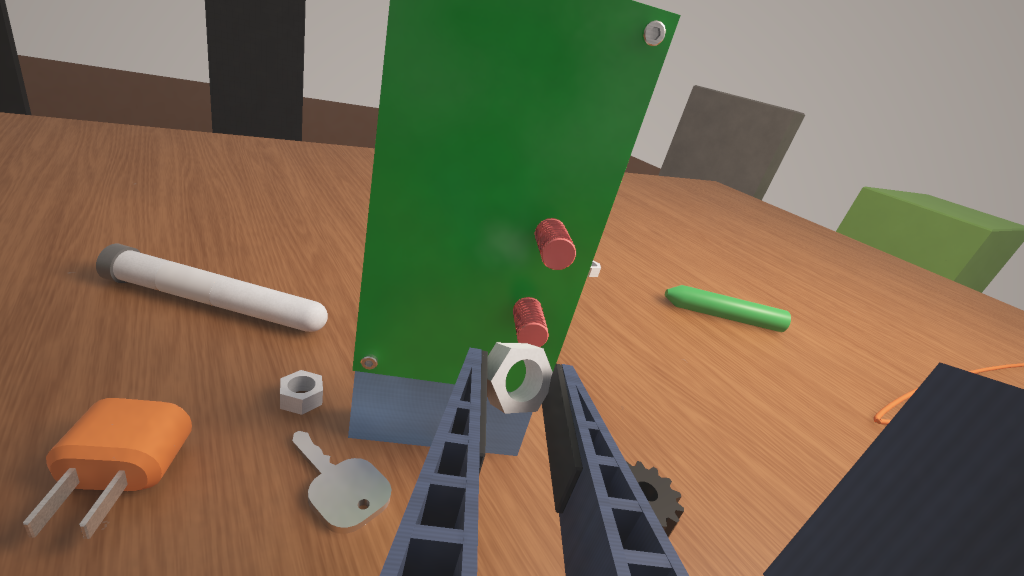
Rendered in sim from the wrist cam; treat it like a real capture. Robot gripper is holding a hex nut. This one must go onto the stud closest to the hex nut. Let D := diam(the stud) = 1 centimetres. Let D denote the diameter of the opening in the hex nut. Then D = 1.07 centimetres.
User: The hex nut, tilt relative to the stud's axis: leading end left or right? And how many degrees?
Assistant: Left, 27 degrees
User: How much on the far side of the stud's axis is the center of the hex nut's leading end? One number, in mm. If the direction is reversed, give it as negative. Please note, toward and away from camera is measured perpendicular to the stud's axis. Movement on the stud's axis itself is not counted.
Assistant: -3.6
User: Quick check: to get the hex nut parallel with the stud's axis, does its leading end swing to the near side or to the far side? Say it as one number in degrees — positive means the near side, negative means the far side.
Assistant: 21
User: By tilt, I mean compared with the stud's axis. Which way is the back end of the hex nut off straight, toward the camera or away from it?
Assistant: Toward the camera, by 21°.
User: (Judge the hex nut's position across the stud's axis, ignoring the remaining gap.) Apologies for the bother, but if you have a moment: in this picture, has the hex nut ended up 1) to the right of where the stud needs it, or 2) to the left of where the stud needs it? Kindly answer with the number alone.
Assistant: 2
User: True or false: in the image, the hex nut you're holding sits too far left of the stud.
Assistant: True
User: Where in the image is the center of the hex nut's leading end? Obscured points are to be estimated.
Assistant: (508, 372)
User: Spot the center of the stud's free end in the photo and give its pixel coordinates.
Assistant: (532, 336)
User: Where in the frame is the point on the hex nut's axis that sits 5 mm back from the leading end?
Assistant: (517, 377)
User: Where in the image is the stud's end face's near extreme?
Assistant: (531, 323)
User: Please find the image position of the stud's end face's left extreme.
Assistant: (517, 339)
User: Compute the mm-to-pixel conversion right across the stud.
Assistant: 3.3
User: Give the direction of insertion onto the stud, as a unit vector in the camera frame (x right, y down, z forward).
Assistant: [-0.08, -0.48, 0.87]
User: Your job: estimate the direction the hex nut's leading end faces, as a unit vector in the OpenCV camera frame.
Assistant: [-0.47, -0.06, 0.88]
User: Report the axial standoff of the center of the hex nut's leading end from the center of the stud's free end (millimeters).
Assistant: 19.4 mm
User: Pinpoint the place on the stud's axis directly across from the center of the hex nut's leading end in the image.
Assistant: (541, 378)
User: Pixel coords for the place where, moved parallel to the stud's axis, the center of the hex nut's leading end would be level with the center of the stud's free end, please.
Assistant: (503, 331)
